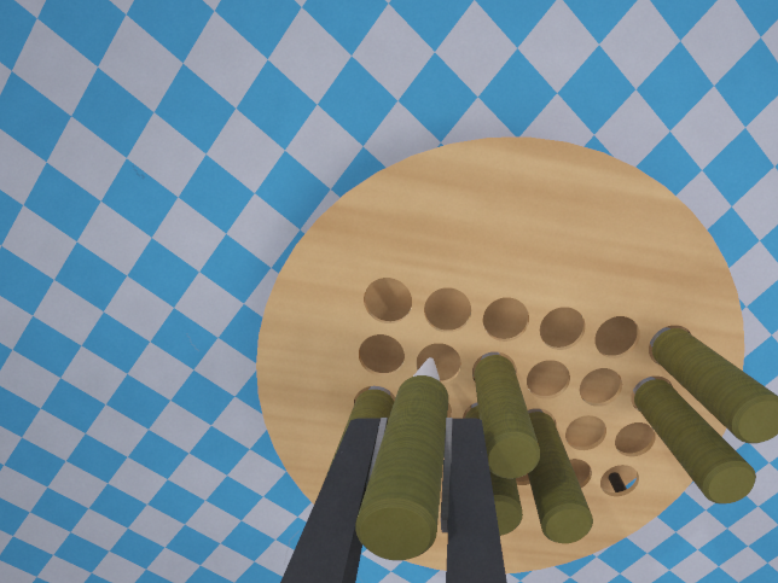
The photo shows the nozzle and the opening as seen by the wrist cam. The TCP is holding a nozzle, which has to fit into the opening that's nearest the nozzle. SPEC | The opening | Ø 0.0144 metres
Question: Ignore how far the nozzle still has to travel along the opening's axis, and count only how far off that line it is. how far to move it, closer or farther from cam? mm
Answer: farther, 4.2 mm

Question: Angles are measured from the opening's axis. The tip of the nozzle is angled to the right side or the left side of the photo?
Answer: It is angled to the right side.

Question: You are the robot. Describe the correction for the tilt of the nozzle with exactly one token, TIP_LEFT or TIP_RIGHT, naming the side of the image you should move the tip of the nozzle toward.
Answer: TIP_LEFT

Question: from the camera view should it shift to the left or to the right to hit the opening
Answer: to the right

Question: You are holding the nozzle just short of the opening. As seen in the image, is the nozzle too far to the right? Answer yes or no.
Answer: No

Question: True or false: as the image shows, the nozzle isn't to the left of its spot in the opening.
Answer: False
